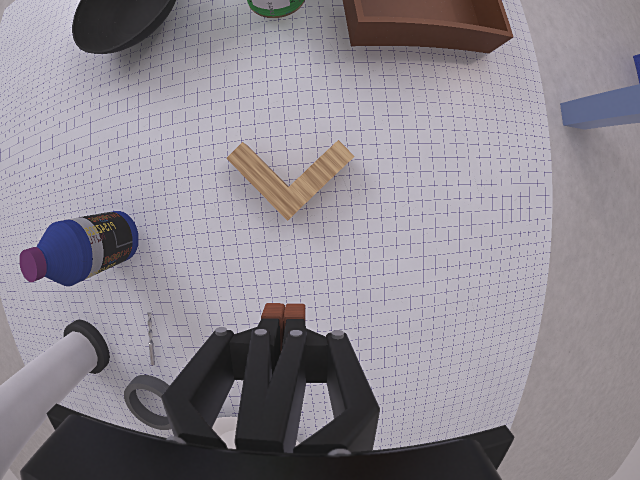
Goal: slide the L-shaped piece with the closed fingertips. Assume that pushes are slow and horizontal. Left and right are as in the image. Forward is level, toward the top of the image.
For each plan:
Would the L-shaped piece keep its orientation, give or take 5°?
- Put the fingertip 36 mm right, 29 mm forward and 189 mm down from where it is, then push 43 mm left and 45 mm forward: Yes
